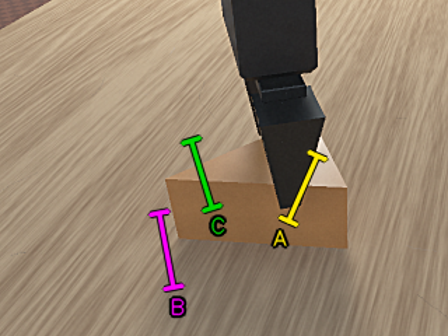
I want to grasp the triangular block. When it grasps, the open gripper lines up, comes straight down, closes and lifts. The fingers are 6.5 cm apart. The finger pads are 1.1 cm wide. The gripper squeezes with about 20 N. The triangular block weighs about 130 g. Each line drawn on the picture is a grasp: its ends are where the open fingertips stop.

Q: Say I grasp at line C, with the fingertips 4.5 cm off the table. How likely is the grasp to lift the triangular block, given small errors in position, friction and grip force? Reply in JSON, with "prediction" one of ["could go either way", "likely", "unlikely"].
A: {"prediction": "unlikely"}
